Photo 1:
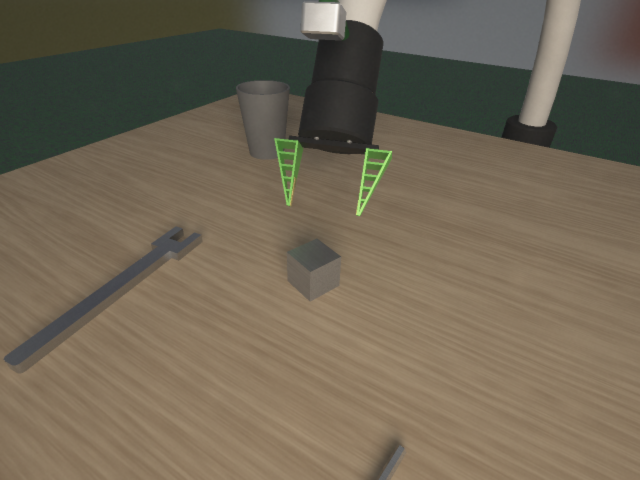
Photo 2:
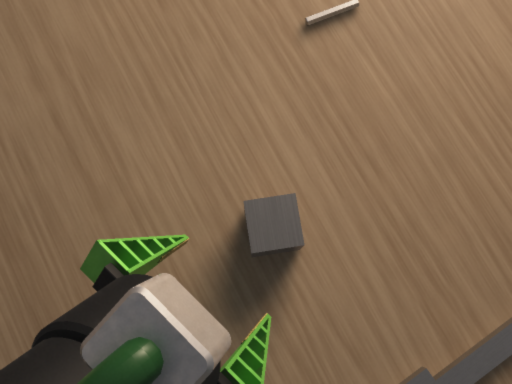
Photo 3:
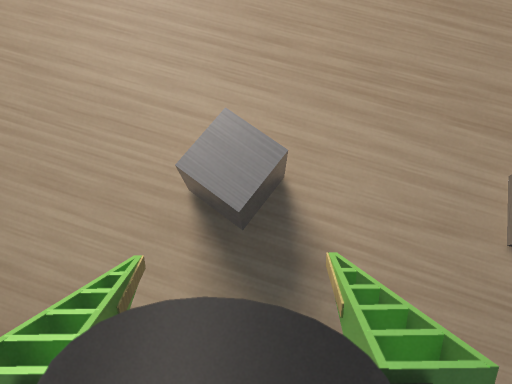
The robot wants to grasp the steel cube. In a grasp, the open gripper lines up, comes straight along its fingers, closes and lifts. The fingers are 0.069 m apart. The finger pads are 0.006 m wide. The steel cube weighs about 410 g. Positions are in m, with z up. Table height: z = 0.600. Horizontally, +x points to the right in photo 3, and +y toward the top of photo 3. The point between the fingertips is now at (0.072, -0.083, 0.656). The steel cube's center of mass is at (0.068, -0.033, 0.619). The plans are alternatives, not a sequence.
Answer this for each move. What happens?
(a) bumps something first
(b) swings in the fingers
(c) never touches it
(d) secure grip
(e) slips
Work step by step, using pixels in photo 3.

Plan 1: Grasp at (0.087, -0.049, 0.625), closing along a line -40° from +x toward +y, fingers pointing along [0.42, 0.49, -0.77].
Open fingertips: (219, 155) and (330, 244)
Their height above the table: 0.025 m
Way in: a finger hits the steel cube at (196, 165).
Answer: a

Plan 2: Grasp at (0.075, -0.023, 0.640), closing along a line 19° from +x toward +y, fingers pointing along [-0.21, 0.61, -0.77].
Open fingertips: (175, 158) and (316, 112)
Their height above the table: 0.040 m
Way in: clear.
Between the pads: nothing. They close 0.002 m short of it.
Answer: c

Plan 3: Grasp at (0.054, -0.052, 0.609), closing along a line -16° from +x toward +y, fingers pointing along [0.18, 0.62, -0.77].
Open fingertips: (146, 194) and (273, 230)
Their height above the table: 0.009 m
Way in: clear.
The fingers overlap it by 0.007 m from their tips.
They meet a corner or a slope.
That's too steep for friction to hold.
Answer: e

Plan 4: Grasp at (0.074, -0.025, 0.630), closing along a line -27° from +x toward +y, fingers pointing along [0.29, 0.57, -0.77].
Open fingertips: (183, 121) and (309, 178)
Their height above the table: 0.030 m
Way in: clear.
The fingers overlap it by 0.013 m from their tips.
Width at the pads: 0.039 m
Once gripped, the pads press on it about 10° from head-on.
Weight: about 410 g
Center of mass: (234, 171)
The pads can hold that.
Answer: d

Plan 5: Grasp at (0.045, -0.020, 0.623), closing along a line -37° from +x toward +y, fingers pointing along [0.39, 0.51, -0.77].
Open fingertips: (140, 108) and (243, 183)
Their height above the table: 0.023 m
Way in: a finger hits the steel cube at (221, 198).
Answer: a

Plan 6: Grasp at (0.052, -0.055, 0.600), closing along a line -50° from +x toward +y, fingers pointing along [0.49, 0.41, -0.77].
Open fingertips: (168, 175) and (247, 271)
Their height above the table: 0.000 m
Way in: a finger hits the table at (163, 178).
Answer: a

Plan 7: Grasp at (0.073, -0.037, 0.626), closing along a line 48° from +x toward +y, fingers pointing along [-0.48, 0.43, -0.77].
Open fingertips: (192, 225) and (289, 125)
Their height above the table: 0.026 m
Way in: clear.
The fingers overlap it by 0.017 m from their tips.
Width at the pads: 0.037 m
Once gripped, the pads press on it head-on.
Weight: about 410 g
Center of mass: (234, 171)
The pads can hold that.
Answer: d

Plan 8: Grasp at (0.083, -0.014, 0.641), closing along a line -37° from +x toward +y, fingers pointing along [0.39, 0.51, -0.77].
Open fingertips: (205, 78) and (323, 157)
Their height above the table: 0.041 m
Way in: clear.
Between the pads: nothing. They close 0.003 m to the side of it.
Answer: c
